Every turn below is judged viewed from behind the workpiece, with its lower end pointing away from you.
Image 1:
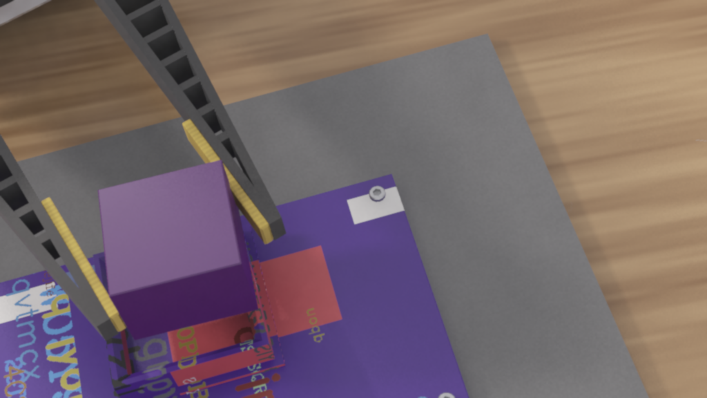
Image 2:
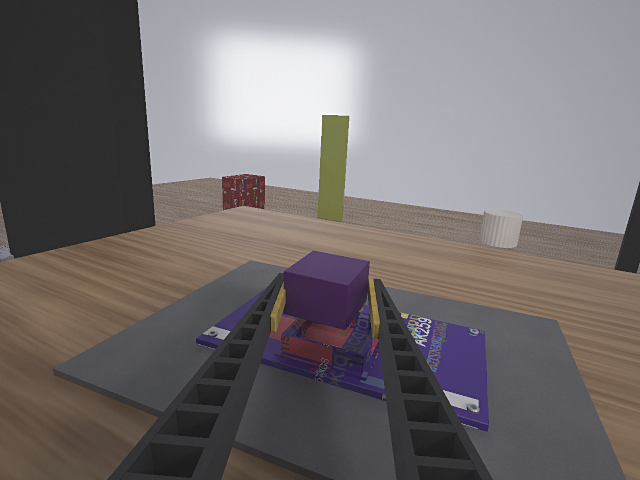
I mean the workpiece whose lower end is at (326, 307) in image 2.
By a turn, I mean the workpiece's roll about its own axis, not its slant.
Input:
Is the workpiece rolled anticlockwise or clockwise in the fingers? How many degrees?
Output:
20 degrees clockwise
